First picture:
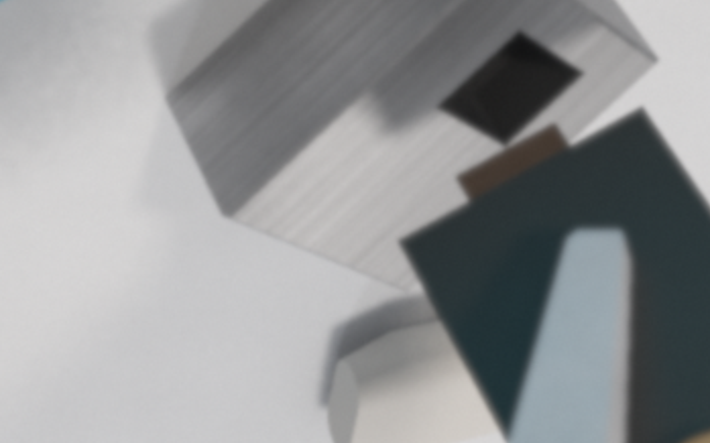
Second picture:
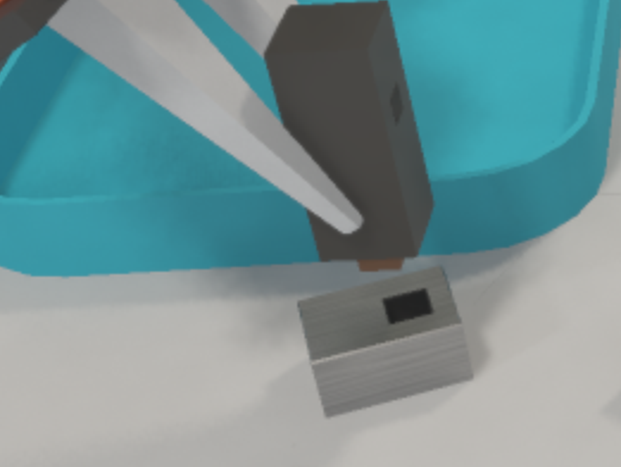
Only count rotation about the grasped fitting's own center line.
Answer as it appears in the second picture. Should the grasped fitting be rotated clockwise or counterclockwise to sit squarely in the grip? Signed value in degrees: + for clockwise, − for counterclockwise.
6
